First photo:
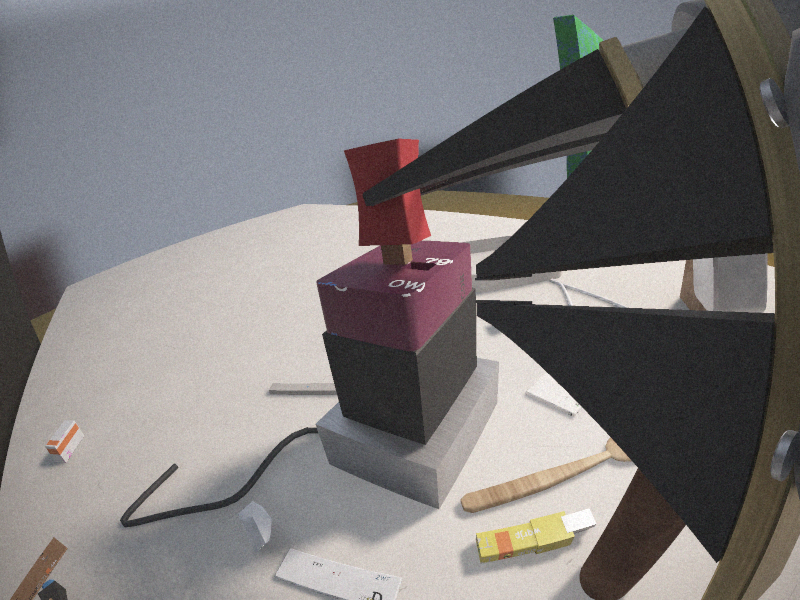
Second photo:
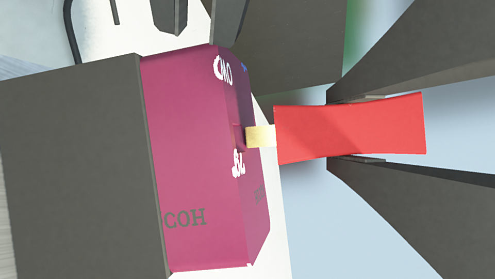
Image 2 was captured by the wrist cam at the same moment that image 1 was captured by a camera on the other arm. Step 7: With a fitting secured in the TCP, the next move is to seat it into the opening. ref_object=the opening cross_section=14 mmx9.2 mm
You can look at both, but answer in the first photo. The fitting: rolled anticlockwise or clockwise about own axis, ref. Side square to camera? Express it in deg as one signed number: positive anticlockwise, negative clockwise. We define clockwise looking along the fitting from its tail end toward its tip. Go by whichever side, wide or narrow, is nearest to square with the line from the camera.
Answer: -32

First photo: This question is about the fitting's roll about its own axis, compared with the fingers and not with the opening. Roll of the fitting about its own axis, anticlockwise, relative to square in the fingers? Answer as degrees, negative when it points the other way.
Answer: 0

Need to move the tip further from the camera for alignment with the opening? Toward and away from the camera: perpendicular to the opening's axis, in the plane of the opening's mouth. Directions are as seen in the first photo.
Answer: No

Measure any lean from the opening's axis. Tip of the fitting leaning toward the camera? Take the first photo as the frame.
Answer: Yes

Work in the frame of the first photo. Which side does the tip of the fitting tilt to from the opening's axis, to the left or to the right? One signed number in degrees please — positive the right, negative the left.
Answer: 1
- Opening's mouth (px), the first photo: (418, 265)
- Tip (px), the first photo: (398, 262)
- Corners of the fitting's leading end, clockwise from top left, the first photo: (384, 264), (391, 260), (411, 260), (404, 264)
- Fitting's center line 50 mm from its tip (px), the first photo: (383, 160)
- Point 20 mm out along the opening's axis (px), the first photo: (414, 224)
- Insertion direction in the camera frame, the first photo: [0.11, 0.91, 0.41]
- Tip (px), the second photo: (247, 137)
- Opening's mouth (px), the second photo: (239, 138)
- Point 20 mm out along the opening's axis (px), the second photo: (297, 129)
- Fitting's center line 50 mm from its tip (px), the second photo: (386, 126)
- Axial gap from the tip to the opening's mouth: 1 mm
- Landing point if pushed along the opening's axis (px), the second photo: (245, 137)
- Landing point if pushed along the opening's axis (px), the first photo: (398, 264)

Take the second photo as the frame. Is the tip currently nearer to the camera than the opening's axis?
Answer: No

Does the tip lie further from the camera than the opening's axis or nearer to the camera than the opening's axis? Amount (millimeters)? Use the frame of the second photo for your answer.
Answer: Further, 11 mm

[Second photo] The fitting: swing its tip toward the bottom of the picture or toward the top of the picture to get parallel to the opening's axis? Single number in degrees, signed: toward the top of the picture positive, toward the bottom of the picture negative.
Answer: -4

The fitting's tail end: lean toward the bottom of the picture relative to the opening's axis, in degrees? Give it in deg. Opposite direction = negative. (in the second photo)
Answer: 4
